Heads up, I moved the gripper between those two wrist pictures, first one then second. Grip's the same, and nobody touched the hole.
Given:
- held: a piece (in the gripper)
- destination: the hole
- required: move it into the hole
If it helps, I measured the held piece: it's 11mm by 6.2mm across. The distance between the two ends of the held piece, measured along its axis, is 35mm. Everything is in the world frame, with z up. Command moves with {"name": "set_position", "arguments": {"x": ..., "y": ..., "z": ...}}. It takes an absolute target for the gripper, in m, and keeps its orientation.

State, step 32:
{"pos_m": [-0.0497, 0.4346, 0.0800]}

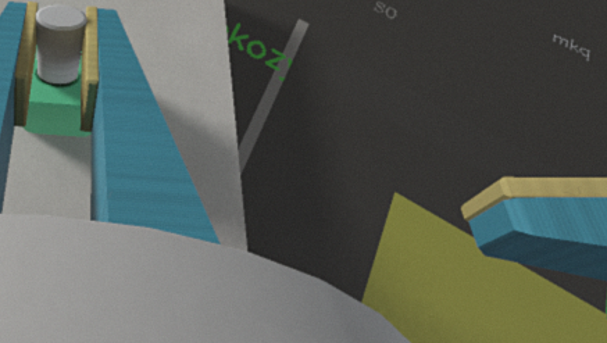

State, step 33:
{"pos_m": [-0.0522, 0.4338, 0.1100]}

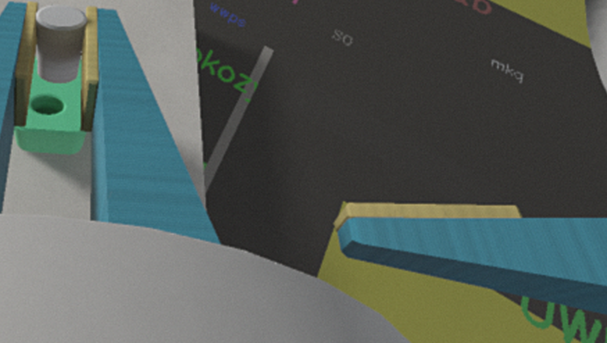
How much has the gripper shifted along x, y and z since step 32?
[-0.0025, -0.0008, 0.0300]
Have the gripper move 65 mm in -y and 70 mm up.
{"name": "set_position", "arguments": {"x": -0.0522, "y": 0.3688, "z": 0.1800}}
